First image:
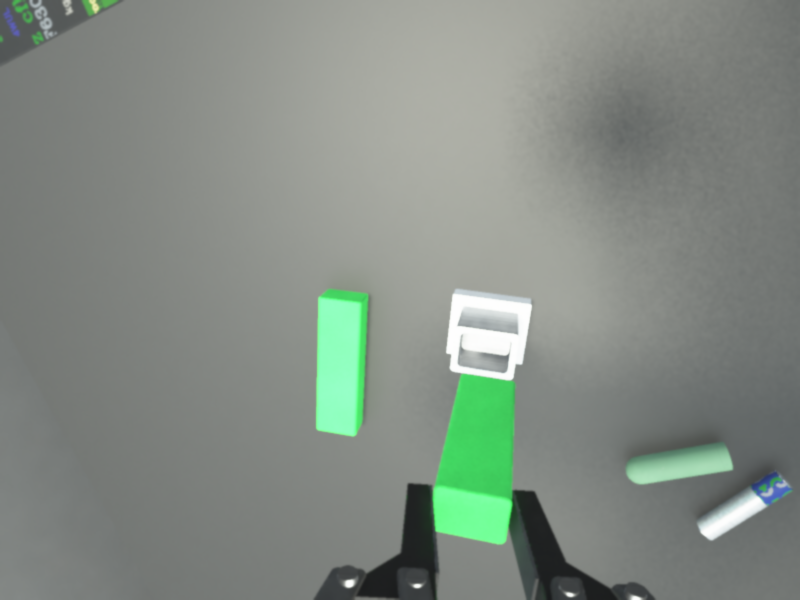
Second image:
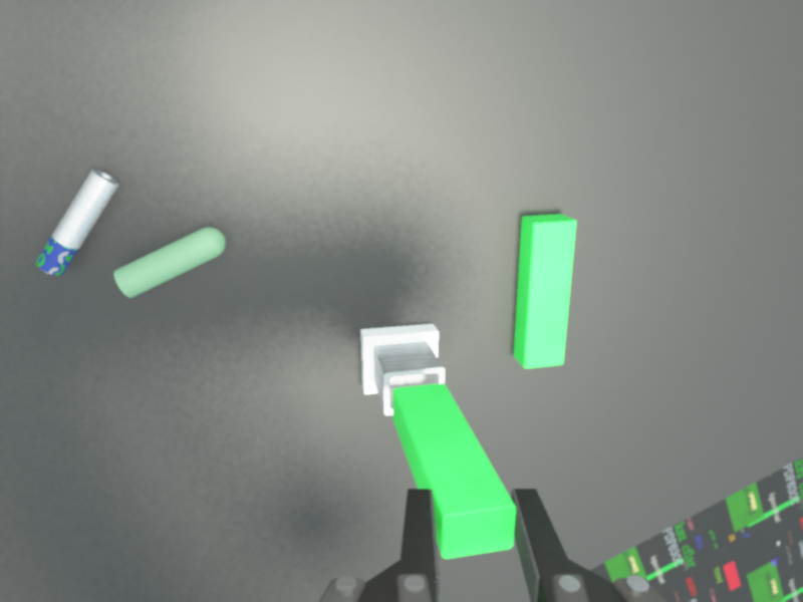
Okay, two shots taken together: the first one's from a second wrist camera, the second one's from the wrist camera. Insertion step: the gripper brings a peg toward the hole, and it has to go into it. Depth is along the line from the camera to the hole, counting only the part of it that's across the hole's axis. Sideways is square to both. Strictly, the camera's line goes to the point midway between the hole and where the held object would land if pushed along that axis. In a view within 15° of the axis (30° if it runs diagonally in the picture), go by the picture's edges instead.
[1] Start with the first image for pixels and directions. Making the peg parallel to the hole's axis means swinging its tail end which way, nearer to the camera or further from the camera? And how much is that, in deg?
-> 0°
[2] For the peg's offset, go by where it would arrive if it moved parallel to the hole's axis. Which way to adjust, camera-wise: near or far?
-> Near.
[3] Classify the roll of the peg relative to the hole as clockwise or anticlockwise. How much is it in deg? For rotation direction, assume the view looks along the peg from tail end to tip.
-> 0°
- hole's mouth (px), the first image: (483, 353)
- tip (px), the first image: (485, 394)
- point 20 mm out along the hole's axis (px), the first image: (480, 373)
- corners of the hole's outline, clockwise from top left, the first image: (460, 332), (512, 340), (506, 373), (456, 366)
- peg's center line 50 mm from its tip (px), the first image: (475, 469)
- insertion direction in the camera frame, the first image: [0.20, -0.31, 0.93]
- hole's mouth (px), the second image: (414, 391)
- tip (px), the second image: (419, 402)
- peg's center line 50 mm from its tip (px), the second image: (456, 483)
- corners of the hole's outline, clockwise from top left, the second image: (389, 377), (438, 373), (438, 404), (390, 409)
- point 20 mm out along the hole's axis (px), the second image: (425, 415)
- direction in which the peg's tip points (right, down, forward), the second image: [-0.20, -0.34, 0.92]
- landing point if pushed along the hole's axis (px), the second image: (407, 376)
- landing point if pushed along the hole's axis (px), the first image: (489, 370)
